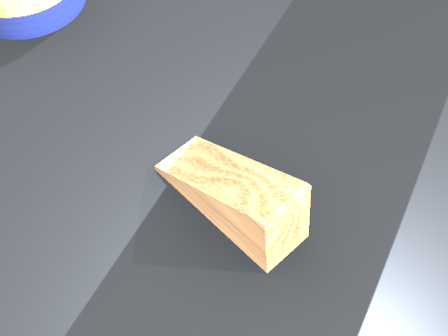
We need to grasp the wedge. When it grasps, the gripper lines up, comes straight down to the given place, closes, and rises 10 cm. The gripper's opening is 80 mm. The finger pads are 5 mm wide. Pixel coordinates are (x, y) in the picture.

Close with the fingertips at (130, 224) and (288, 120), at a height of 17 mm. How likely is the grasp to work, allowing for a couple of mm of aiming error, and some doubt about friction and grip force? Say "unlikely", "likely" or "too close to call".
too close to call
